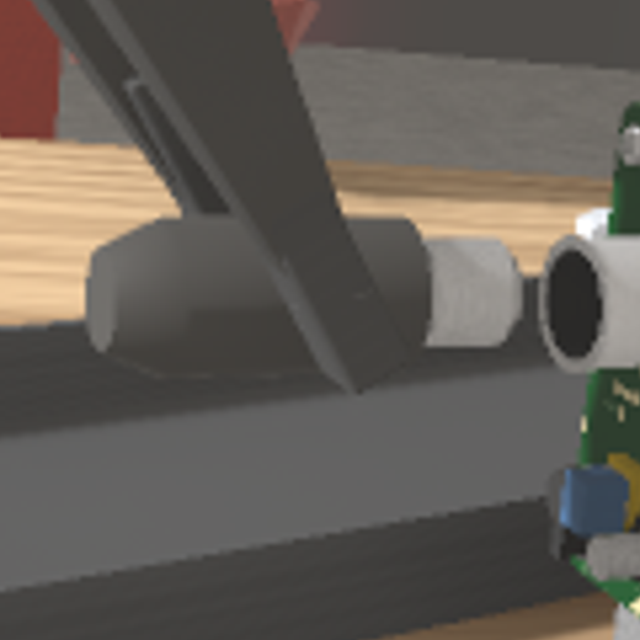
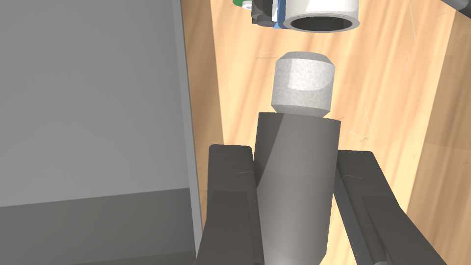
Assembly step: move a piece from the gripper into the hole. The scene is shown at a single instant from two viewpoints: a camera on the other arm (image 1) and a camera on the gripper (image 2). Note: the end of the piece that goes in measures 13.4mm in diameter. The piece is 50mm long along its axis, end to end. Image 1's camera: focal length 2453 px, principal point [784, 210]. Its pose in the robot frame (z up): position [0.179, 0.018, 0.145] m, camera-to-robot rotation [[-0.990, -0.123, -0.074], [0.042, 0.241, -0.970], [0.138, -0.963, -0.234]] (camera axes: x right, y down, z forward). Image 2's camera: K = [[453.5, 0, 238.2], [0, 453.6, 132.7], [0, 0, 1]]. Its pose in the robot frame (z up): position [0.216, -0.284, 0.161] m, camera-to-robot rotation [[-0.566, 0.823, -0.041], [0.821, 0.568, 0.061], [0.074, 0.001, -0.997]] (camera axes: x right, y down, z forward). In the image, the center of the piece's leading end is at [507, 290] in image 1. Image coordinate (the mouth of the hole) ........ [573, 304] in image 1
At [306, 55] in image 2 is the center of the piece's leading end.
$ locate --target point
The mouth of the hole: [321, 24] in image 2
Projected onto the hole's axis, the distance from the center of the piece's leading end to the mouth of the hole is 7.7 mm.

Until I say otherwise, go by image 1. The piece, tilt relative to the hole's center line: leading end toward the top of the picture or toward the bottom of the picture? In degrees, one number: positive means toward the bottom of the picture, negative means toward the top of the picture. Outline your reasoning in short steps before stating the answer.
Leading end at [507, 290]
50 mm back along its center line: [103, 299]
If it were straight, that would be at [112, 309]
The difference has a component of 10.7 px toward the top of the picture
At about 8.9 px/mm, that's 10.7 / 8.9 = 1.2 mm
Its back end leans asin(1.2 / 50) = 1° that way, so its leading end points toward the bottom of the picture
=> +1
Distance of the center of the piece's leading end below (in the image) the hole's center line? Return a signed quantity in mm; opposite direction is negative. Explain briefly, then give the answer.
Leading end at [507, 290], hole at [573, 304]
Gap along the axis ≈ 7.7 mm
Pushed straight in, it lands at [561, 288]
Its miss has a component of 17.0 px toward the top of the picture
Scale that way ≈ 8.01 px/mm
Offset = 17.0 / 8.01 = 2.1 mm
=> -2.1
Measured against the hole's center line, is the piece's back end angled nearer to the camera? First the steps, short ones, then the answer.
Leading end at [507, 290]
50 mm back along its center line: [103, 299]
If it were straight, that would be at [112, 309]
The difference has a component of 9.8 px further from the camera
At about 3.11 px/mm, that's 9.8 / 3.11 = 3.2 mm
Its back end leans asin(3.2 / 50) = 4° that way, so its leading end points nearer to the camera
=> No
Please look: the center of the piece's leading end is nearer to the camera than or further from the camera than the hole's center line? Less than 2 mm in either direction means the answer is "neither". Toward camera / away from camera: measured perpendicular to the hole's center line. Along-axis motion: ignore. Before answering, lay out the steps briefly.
Image 1: leading end at [507, 290], hole at [573, 304]
Image 2: leading end at [306, 55], hole at [321, 24]
Let g be the gap along the axis, d the offset away from image 1's camera, and s the offset downward in image 1
s ≈ -2.1 mm
In image 1 it looks 8.0 mm out along the axis: 0.86 g + 0.5 d = 8.0
In image 2 it looks -3.0 mm across the axis (right is positive): -1.0 d + 0.08 s = -3.0
Solving: g = 7.7 mm, d = 2.8 mm
=> Further
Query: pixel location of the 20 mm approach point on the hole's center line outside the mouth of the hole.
[428, 312]
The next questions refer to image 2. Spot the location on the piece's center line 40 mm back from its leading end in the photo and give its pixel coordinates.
[286, 231]
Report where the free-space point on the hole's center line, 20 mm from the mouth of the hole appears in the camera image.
[317, 111]
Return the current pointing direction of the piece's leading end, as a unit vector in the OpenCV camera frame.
[0.11, -0.99, 0.01]
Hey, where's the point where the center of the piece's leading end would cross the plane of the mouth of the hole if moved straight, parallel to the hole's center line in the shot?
[307, 22]
